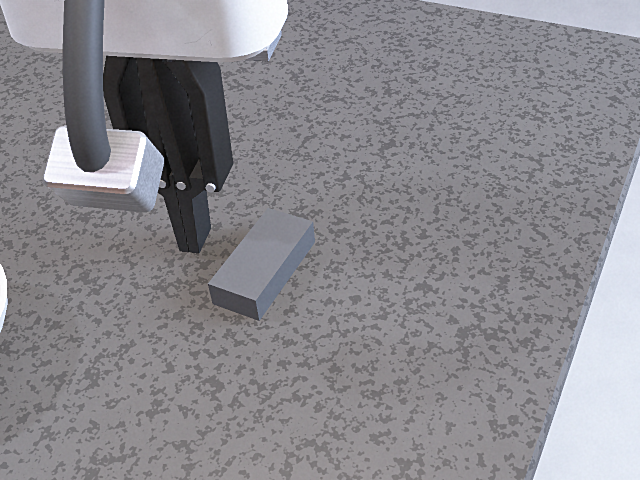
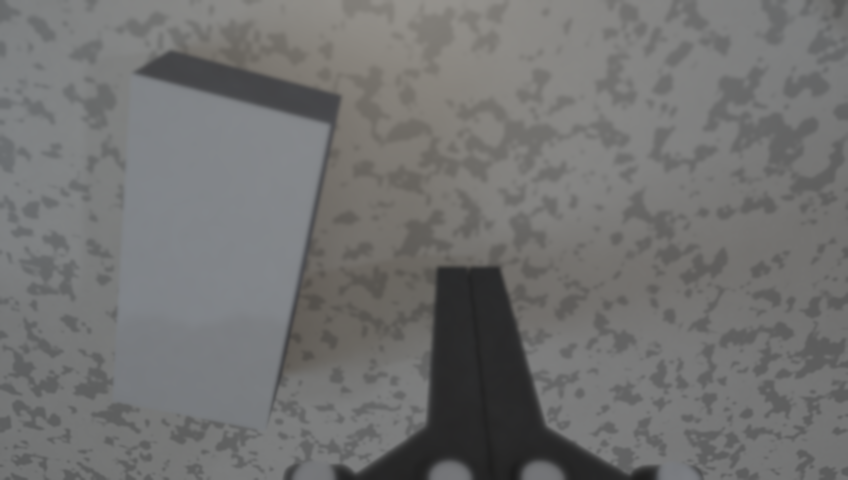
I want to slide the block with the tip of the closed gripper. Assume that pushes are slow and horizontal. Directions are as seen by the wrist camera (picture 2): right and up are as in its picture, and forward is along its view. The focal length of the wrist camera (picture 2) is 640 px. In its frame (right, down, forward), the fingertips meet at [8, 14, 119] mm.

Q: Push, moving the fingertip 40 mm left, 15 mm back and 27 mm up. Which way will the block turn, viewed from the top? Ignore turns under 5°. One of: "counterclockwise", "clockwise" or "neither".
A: counterclockwise

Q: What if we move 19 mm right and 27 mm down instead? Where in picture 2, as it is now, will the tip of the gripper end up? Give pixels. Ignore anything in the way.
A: [570, 459]

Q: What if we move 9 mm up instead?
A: [466, 265]

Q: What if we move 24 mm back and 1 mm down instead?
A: [477, 338]
